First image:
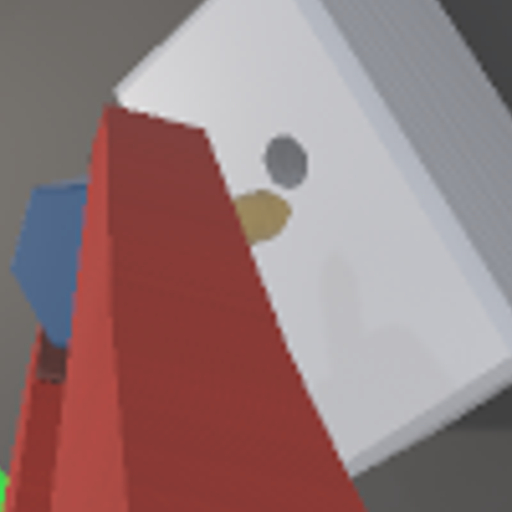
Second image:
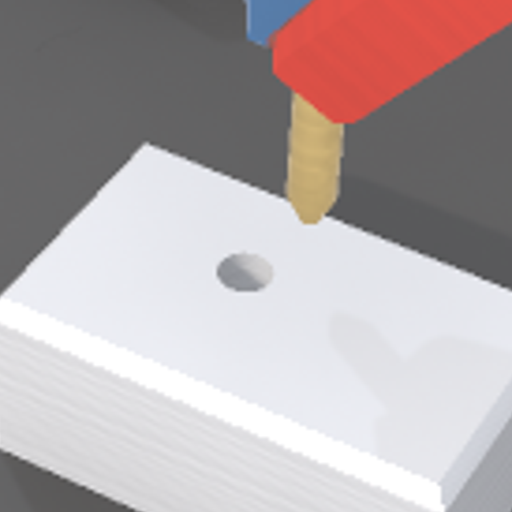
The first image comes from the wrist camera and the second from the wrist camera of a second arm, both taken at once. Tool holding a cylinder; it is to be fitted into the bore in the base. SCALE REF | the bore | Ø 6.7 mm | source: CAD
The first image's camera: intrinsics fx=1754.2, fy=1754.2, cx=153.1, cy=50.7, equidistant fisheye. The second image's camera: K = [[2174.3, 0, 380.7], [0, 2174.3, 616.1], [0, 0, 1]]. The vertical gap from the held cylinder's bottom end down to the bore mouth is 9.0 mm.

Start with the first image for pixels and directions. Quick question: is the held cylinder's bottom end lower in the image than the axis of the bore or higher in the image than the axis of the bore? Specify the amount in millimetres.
5.2 mm lower

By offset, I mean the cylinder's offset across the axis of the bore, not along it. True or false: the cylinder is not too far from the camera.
True

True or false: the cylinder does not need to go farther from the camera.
False

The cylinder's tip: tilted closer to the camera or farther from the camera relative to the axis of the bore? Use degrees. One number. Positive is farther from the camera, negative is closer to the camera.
3

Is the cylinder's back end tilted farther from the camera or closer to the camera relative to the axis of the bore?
closer
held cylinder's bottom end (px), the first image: (282, 209)
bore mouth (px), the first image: (285, 162)
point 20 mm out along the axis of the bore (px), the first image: (177, 195)
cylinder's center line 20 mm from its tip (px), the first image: (173, 241)
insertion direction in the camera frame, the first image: [0.67, -0.14, 0.73]
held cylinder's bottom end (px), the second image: (309, 218)
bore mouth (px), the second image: (245, 272)
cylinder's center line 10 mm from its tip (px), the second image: (315, 146)
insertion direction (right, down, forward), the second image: [-0.07, 0.62, 0.78]
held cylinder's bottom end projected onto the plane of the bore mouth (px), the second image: (306, 276)
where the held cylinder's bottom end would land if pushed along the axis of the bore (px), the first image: (329, 193)
